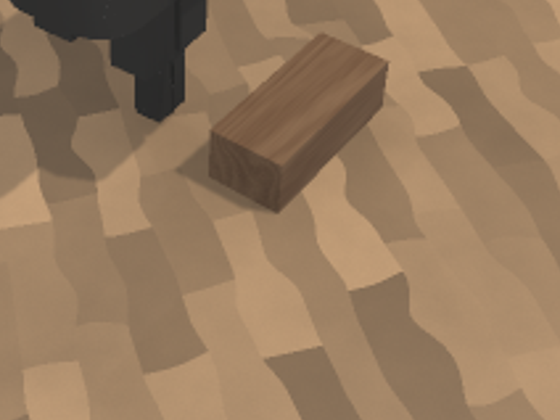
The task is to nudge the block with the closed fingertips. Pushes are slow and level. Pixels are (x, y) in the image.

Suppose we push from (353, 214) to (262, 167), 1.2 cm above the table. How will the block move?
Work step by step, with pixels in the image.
In the image, it goes mostly left.
The center of mass is at (300, 118).
The push's line passes below the center of mass.
Pushing left, below the center of mass, turns it clockwise.
Answer: It slides, and turns clockwise by about 20° (seen from above).
